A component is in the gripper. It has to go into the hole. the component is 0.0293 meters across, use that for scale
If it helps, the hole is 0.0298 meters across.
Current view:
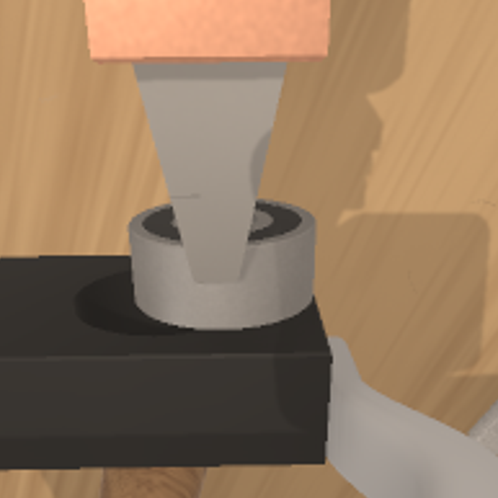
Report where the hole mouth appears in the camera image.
(163, 296)
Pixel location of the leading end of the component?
(224, 292)
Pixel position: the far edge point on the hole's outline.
(165, 266)
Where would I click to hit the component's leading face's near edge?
(230, 329)
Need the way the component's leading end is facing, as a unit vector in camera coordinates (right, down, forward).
[0.01, 0.88, 0.47]
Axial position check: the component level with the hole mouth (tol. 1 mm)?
yes
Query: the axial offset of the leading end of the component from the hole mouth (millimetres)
0.6
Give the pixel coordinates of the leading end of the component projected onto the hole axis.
(163, 293)
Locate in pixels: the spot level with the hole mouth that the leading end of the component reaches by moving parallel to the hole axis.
(224, 296)
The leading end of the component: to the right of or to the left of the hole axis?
right
